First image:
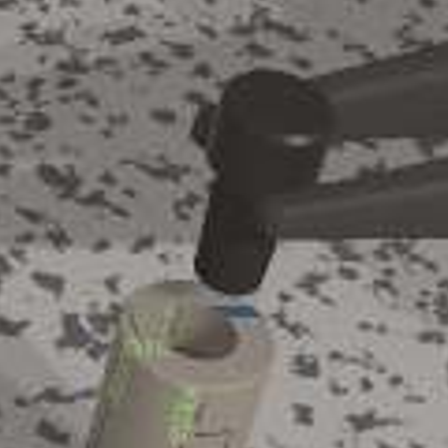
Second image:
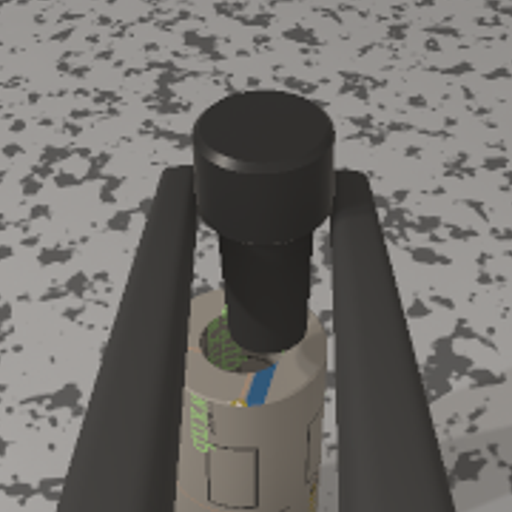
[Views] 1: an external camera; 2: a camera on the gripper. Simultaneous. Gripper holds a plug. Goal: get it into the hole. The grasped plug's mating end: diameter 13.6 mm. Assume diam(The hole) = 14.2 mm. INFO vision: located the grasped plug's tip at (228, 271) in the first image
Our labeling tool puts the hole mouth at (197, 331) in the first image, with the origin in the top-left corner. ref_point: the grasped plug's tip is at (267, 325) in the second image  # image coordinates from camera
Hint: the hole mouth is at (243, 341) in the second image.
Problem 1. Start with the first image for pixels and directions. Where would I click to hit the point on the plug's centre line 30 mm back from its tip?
(270, 136)

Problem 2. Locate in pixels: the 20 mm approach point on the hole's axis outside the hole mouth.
(222, 243)

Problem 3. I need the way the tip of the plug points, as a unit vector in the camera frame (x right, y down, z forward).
[-0.14, 0.79, 0.60]

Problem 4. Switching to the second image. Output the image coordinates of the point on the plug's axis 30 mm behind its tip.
(264, 168)

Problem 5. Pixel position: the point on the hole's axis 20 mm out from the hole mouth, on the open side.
(242, 247)

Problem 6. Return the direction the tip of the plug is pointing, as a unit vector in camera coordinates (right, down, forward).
[0.01, 0.78, 0.62]

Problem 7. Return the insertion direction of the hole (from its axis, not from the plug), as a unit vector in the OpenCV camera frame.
[-0.02, 0.78, 0.62]

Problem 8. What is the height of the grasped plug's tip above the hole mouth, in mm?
9.3 mm

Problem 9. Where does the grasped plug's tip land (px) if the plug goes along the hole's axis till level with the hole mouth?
(267, 367)

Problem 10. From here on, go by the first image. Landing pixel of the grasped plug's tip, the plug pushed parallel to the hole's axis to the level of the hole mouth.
(216, 311)

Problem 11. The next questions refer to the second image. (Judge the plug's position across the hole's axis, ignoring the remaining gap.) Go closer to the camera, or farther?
Farther.

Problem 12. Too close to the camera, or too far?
Too close.

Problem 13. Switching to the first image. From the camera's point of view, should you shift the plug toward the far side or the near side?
The near side

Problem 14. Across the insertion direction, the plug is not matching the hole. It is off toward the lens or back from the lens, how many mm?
Back from the lens, 6.6 mm.
